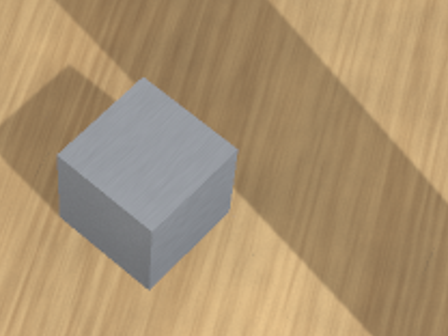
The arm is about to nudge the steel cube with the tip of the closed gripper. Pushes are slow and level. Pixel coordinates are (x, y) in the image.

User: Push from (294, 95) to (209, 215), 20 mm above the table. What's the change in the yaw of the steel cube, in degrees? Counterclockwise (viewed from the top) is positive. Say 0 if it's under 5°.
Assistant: -53
